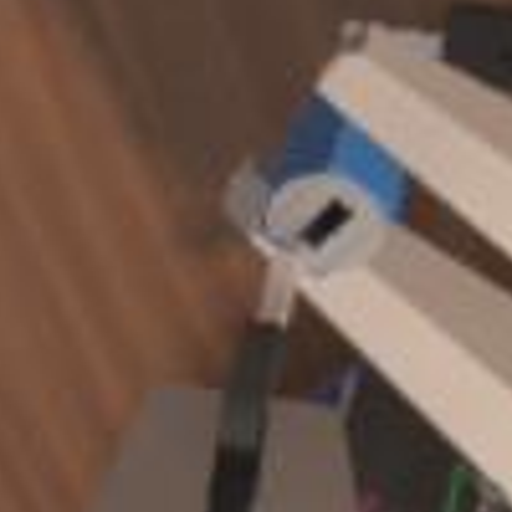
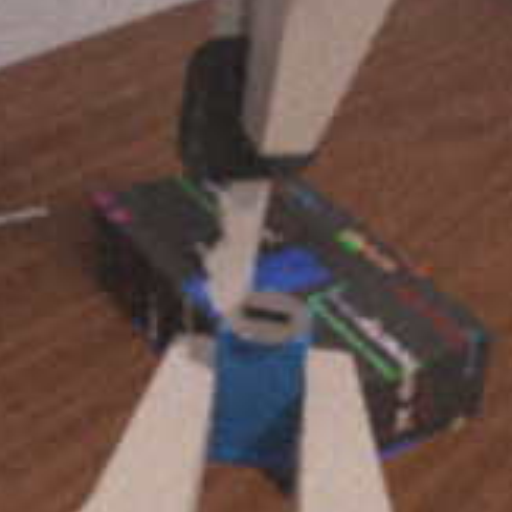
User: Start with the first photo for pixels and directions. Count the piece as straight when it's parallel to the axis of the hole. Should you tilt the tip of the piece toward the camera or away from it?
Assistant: toward

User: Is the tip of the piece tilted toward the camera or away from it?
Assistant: away

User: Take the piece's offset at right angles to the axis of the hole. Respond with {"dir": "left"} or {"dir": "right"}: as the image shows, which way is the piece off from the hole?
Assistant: {"dir": "left"}

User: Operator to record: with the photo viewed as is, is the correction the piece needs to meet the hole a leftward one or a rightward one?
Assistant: Rightward

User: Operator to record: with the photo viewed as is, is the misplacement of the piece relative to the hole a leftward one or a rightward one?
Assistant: Leftward

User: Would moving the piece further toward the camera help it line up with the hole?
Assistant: Yes

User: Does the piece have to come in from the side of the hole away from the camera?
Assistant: Yes

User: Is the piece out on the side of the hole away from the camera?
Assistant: Yes

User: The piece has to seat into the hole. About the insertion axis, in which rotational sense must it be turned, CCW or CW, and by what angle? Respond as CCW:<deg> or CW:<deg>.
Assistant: CW:31

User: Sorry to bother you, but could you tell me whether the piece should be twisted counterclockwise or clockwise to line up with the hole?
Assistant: Clockwise
